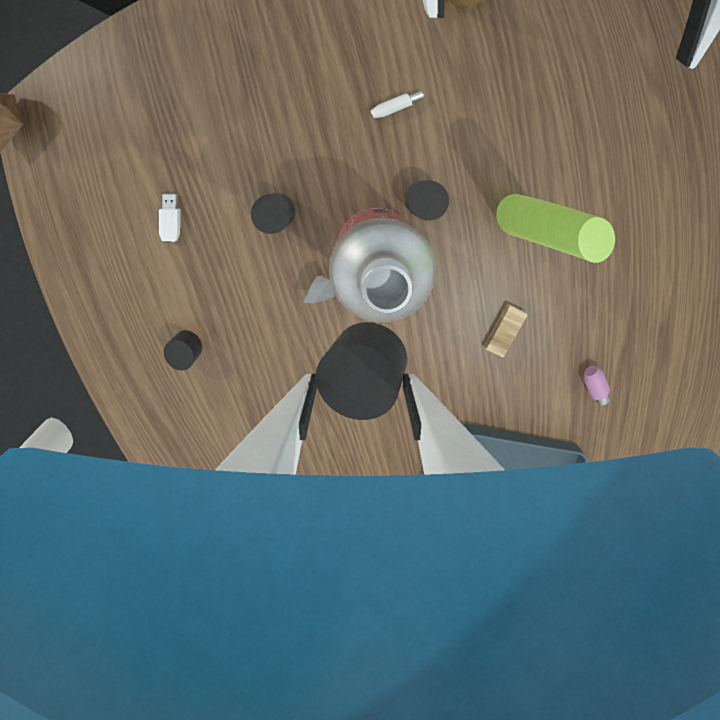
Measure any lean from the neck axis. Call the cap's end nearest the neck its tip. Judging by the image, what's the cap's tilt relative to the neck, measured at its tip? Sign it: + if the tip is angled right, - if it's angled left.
14°

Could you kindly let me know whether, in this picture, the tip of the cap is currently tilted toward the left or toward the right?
The tip is tilted toward the right.

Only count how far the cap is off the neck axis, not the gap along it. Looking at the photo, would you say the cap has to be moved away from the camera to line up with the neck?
No

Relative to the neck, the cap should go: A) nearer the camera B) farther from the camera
A

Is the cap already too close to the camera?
No

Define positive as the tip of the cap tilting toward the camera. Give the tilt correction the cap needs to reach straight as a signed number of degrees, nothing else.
3

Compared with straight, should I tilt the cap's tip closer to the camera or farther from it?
Closer to the camera.

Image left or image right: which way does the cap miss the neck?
Image left

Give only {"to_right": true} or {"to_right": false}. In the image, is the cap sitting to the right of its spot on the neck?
{"to_right": false}

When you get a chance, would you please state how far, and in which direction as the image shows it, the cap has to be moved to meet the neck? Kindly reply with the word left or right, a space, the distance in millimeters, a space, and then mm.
right 11.0 mm
